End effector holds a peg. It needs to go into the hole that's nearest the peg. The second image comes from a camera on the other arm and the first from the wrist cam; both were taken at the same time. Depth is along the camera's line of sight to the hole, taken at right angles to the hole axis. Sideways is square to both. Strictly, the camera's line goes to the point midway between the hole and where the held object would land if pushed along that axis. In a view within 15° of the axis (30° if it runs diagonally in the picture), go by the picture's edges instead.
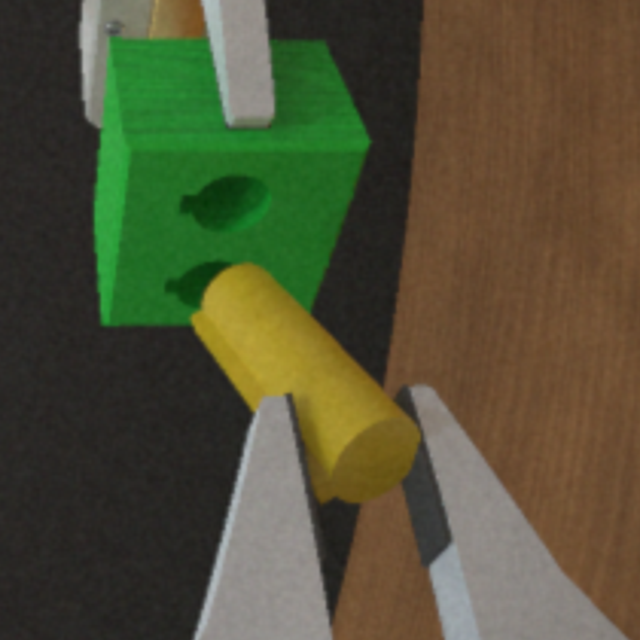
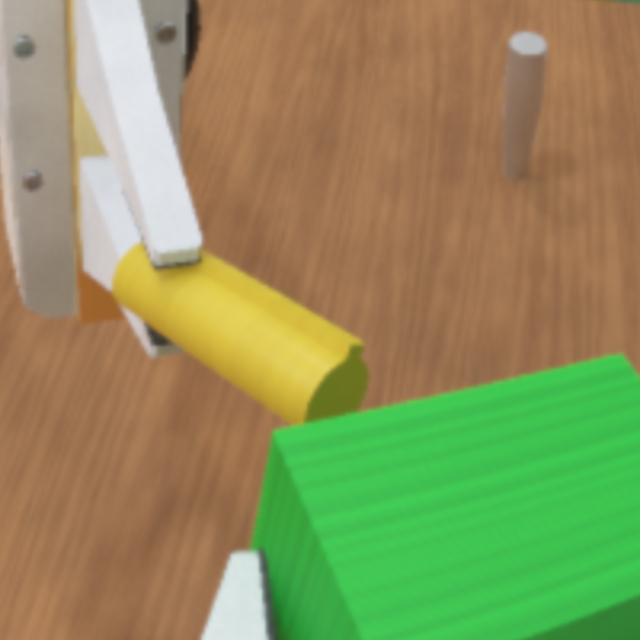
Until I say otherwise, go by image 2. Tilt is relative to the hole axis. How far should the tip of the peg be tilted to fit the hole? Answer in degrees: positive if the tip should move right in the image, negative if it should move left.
-25°

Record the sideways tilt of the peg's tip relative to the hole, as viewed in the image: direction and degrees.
Right, 25°

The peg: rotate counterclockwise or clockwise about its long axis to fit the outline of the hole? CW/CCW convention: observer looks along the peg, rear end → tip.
clockwise

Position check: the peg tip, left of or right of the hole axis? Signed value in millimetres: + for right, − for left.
5.0
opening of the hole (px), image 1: (231, 204)
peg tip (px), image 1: (239, 299)
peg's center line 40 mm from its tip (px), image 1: (353, 433)
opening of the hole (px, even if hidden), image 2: (349, 507)
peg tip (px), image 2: (337, 399)
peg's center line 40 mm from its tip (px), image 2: (166, 289)
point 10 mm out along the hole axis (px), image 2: (322, 449)
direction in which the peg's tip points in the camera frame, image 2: [0.58, 0.39, -0.71]
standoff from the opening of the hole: 17.6 mm
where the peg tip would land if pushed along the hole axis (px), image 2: (386, 495)
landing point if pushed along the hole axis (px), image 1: (222, 225)
